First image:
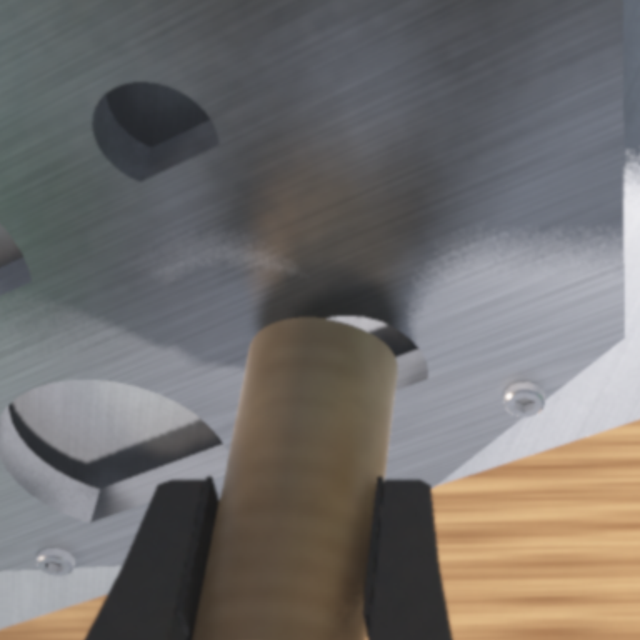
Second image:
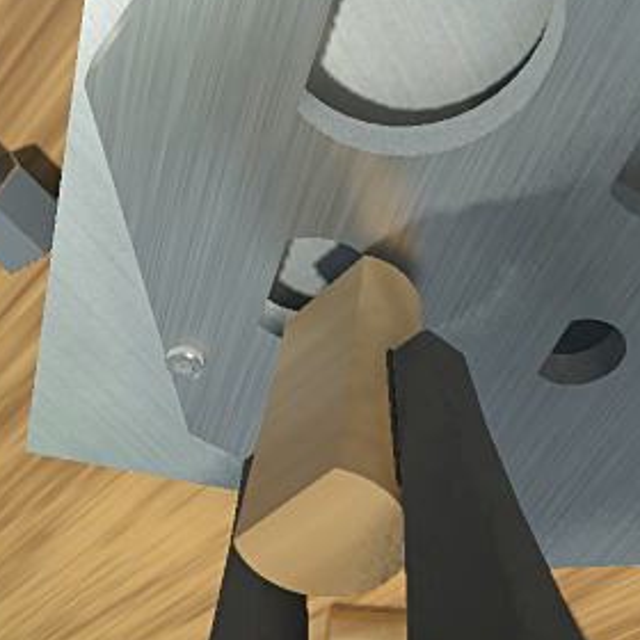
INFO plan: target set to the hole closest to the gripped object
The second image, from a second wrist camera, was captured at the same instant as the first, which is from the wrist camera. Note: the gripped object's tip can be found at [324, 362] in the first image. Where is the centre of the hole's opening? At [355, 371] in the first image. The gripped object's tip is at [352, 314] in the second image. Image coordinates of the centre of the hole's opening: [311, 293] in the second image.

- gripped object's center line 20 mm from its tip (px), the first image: [303, 496]
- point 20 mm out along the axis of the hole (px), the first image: [341, 484]
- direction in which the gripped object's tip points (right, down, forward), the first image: [0.05, -0.87, 0.50]
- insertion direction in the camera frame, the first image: [0.00, -0.76, 0.65]
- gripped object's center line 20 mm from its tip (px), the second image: [340, 401]
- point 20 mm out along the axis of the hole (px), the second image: [309, 396]
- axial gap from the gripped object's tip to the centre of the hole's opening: 3.3 mm
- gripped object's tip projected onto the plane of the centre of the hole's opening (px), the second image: [352, 298]
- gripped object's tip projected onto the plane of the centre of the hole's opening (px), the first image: [326, 344]

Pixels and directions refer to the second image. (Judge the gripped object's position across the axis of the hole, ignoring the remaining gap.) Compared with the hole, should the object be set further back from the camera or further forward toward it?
Further forward

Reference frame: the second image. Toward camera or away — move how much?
1.0 mm toward the camera.

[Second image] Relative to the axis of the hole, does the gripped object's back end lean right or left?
left

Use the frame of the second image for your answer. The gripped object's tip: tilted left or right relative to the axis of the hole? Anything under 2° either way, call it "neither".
right

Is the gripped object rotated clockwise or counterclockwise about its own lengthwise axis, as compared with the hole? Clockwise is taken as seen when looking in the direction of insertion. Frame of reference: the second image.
clockwise

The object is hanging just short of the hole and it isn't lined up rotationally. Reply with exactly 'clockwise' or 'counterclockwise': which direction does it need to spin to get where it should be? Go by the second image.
counterclockwise

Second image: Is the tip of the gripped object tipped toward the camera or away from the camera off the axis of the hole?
away

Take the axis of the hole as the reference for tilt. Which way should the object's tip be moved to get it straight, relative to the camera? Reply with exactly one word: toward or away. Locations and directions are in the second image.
toward
